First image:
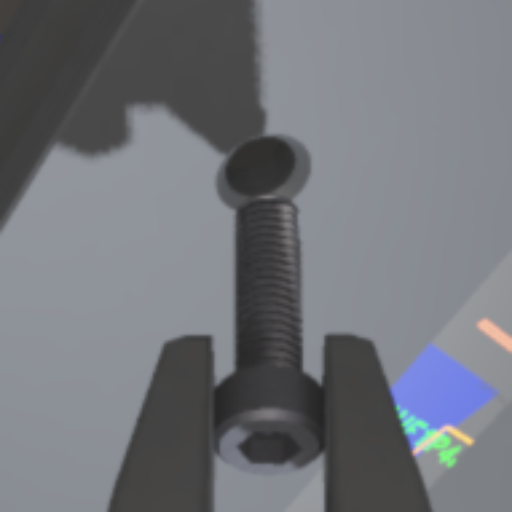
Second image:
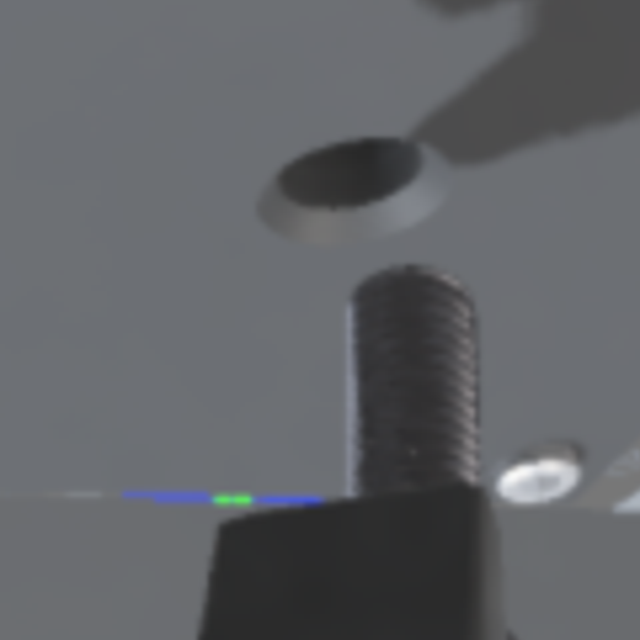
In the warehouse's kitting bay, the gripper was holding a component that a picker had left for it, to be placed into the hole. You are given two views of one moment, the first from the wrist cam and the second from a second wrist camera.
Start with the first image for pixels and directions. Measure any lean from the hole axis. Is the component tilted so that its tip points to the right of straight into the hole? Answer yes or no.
yes

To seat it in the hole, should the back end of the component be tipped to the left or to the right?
right

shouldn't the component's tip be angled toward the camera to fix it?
no

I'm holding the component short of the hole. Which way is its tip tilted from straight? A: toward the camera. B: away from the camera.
A

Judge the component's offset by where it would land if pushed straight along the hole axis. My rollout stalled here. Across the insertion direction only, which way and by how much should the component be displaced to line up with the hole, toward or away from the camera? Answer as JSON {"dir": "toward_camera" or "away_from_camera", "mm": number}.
{"dir": "away_from_camera", "mm": 2.2}
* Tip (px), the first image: [267, 214]
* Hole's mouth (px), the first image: [263, 174]
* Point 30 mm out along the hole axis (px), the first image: [364, 400]
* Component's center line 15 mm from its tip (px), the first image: [268, 347]
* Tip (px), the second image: [411, 306]
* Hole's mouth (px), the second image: [355, 192]
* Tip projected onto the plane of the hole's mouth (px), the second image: [383, 165]
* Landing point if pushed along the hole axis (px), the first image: [245, 164]
